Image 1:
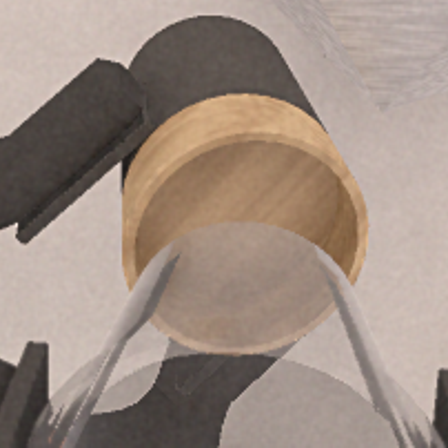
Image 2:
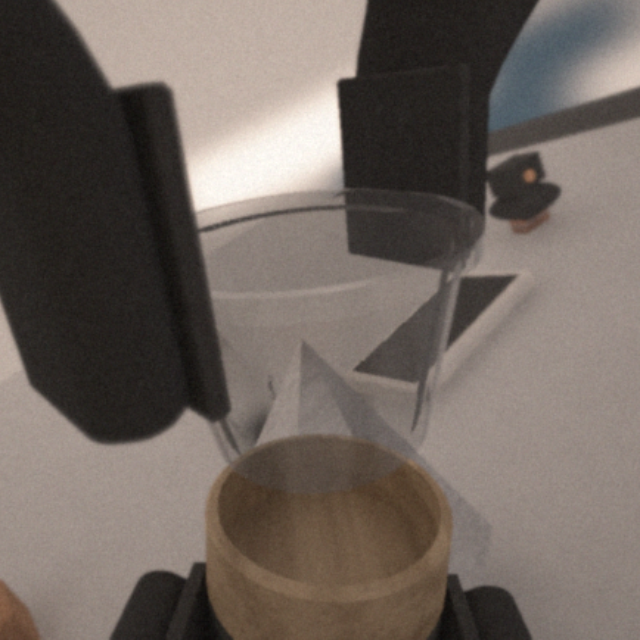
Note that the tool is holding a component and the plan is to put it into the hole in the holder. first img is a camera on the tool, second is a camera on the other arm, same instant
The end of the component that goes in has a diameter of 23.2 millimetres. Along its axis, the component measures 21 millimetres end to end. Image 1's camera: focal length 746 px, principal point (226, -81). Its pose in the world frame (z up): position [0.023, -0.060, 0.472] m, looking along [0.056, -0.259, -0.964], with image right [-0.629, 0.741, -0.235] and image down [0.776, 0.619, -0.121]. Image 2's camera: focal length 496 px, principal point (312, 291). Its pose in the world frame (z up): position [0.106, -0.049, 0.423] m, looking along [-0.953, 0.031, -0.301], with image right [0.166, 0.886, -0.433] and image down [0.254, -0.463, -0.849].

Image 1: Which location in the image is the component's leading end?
(244, 328)

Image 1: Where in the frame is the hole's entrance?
(248, 246)

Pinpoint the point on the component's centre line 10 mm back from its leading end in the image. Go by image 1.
(240, 411)

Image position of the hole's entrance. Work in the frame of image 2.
(328, 495)

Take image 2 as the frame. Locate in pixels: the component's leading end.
(321, 412)

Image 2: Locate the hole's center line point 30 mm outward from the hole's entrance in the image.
(340, 249)

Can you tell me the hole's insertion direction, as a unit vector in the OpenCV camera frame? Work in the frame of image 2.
[-0.03, 0.97, 0.25]

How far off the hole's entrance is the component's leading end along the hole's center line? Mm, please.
12.2 mm

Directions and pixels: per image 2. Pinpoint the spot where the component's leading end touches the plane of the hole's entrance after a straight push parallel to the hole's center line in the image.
(317, 507)

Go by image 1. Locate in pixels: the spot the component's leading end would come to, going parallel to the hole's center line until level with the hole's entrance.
(226, 251)

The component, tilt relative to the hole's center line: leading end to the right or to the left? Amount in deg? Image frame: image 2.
7 degrees right

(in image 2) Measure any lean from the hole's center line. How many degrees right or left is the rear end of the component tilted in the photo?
7° left.

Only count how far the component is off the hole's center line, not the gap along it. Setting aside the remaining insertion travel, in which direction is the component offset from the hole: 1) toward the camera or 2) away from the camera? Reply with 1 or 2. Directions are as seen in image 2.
1

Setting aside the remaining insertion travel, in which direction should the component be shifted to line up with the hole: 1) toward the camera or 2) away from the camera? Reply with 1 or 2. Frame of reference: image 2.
2

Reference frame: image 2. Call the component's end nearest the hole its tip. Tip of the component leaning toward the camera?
No

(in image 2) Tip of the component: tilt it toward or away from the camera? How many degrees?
Toward, 9°
